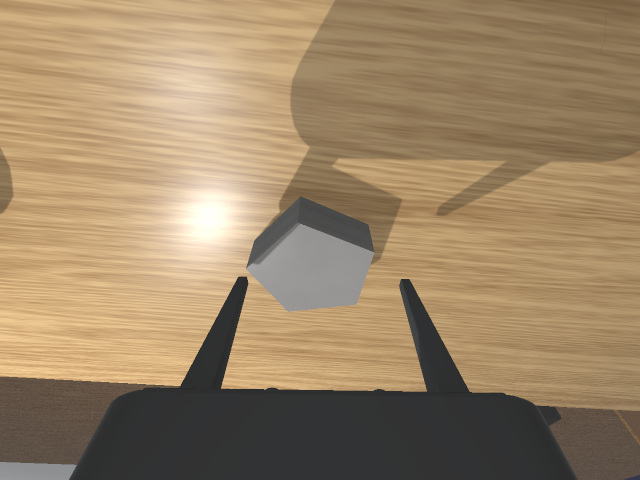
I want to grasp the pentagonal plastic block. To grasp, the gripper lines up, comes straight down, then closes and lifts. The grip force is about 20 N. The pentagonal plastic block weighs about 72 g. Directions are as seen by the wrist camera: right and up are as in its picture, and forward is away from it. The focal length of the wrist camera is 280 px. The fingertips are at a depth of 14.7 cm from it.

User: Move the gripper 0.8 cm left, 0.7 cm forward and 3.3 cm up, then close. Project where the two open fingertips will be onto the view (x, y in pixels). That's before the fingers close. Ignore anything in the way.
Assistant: [235, 218] and [381, 220]

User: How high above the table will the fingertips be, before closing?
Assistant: 0.7 cm

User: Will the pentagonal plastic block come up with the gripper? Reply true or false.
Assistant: false

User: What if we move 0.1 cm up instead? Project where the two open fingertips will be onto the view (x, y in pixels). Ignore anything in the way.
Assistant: [247, 277] and [400, 280]

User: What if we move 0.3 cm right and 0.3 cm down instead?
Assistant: [253, 286] and [405, 288]

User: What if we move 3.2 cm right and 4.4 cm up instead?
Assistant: [308, 196] and [460, 198]
